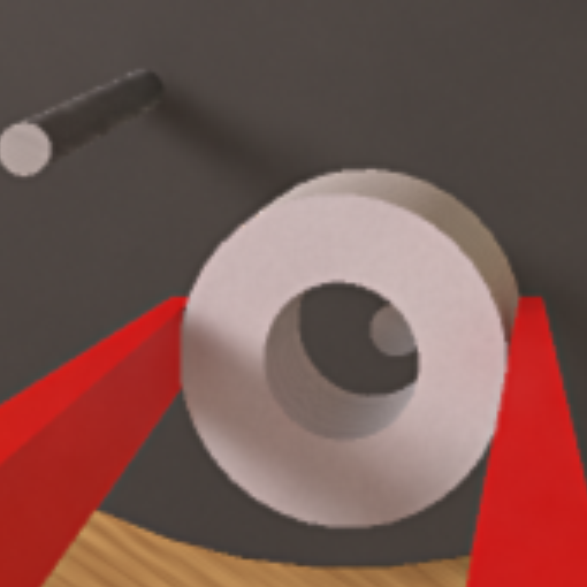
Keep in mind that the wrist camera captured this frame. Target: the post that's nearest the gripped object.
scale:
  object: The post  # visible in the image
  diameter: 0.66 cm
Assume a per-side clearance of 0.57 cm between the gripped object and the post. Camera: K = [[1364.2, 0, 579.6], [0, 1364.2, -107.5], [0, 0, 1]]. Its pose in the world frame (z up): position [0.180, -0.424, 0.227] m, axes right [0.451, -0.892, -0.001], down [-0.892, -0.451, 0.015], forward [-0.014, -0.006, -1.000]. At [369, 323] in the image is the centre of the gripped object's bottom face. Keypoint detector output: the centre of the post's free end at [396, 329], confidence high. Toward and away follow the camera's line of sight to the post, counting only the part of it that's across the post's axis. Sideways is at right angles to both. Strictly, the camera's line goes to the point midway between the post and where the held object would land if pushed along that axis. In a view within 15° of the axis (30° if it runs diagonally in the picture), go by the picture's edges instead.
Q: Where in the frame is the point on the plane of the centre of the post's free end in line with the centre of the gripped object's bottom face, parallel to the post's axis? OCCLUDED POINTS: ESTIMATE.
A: [374, 312]
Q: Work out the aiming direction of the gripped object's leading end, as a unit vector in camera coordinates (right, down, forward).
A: [0.10, -0.02, 0.99]
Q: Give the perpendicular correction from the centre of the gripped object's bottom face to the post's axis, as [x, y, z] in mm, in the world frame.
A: [-0.7, -3.4, 0.0]
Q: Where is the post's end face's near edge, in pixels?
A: [407, 306]
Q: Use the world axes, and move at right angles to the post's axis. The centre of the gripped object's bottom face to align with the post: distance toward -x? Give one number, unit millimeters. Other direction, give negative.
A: 0.7
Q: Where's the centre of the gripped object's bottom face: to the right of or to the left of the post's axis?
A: Left
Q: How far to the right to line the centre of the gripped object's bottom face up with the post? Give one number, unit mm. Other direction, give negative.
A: 3.4
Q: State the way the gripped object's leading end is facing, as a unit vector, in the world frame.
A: [0.05, -0.09, -1.00]
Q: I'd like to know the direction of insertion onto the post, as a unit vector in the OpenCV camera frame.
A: [0.00, -0.01, 1.00]
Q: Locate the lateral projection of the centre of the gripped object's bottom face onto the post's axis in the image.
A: [392, 340]
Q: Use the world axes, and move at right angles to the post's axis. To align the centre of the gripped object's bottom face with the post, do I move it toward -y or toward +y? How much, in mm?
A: 3.4 mm -y
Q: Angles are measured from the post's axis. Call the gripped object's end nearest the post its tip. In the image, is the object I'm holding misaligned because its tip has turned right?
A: Yes
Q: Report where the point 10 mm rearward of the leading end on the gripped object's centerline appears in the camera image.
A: [348, 352]
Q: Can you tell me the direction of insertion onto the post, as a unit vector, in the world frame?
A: [0.00, 0.00, -1.00]
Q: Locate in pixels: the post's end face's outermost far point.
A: [386, 353]
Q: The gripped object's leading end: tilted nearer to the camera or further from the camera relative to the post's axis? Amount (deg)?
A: 2° nearer
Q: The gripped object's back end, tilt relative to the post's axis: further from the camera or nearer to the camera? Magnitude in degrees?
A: 2° further
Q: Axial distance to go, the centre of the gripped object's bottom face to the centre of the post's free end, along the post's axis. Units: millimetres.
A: 4.0 mm
